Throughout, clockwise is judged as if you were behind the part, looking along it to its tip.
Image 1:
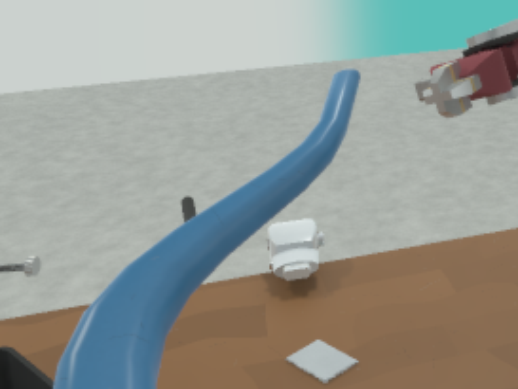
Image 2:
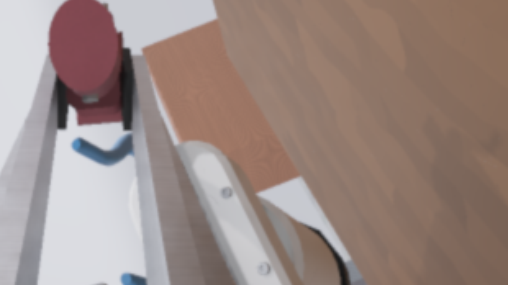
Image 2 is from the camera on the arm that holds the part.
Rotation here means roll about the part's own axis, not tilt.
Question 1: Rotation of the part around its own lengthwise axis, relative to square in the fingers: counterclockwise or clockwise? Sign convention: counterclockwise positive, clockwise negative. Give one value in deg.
5
